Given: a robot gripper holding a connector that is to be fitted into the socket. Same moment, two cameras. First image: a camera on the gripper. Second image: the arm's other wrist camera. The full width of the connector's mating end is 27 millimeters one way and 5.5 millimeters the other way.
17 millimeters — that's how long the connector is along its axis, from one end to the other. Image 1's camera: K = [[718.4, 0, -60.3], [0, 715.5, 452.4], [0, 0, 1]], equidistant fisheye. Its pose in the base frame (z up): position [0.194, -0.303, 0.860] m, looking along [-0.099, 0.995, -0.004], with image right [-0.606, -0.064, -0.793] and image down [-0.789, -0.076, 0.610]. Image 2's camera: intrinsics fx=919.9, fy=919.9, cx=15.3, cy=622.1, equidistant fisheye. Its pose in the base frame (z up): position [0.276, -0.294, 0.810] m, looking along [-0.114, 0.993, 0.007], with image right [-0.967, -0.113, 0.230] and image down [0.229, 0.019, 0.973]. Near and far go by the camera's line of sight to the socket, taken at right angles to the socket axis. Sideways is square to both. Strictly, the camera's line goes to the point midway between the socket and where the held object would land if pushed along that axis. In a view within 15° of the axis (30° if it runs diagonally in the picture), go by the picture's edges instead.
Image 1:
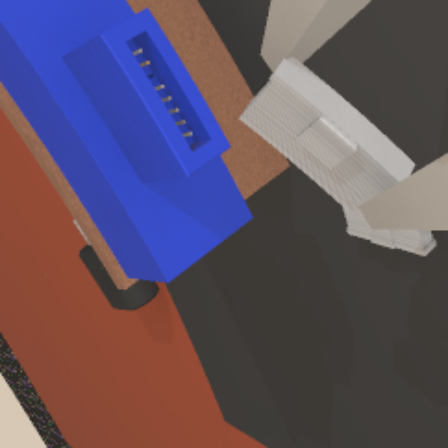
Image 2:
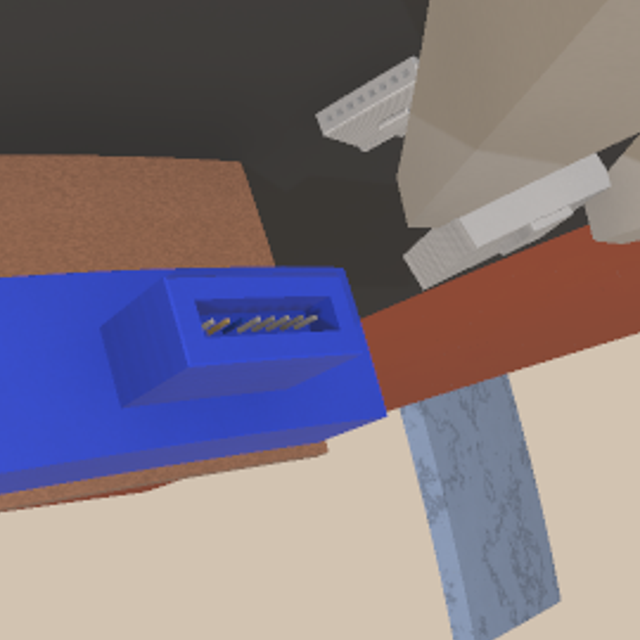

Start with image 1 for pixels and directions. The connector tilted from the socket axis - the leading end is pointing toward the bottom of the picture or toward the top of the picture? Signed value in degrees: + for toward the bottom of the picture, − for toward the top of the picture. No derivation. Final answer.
20
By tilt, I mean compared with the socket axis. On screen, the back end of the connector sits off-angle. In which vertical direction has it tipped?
Up
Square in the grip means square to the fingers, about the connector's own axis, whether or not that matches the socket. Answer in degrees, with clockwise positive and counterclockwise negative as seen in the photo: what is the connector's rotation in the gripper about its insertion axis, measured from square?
-24°
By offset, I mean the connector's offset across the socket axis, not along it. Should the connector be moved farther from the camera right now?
No
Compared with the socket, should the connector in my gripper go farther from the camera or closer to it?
It should go closer to the camera.
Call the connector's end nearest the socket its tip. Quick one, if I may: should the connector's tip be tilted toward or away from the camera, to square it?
Toward
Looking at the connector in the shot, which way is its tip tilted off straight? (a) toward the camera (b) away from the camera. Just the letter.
b
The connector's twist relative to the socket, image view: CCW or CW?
CCW
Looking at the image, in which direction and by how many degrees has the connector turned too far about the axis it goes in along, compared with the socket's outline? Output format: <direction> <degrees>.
counterclockwise 15
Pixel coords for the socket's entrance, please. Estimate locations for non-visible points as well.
x=170, y=91
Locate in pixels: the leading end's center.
x=301, y=156
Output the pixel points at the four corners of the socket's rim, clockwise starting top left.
x=125, y=42, x=145, y=30, x=211, y=139, x=192, y=152
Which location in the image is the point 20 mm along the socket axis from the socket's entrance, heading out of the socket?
x=223, y=74
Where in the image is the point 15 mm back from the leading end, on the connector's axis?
x=341, y=124
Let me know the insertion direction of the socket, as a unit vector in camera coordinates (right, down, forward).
[-0.22, -0.28, 0.94]
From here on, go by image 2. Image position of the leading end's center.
x=479, y=242
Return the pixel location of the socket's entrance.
x=271, y=315
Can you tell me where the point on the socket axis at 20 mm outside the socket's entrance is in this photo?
x=355, y=266
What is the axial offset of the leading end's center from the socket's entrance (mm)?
28.0 mm
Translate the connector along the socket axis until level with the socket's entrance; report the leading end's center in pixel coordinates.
x=357, y=305
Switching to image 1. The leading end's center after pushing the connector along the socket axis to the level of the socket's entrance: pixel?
x=218, y=165
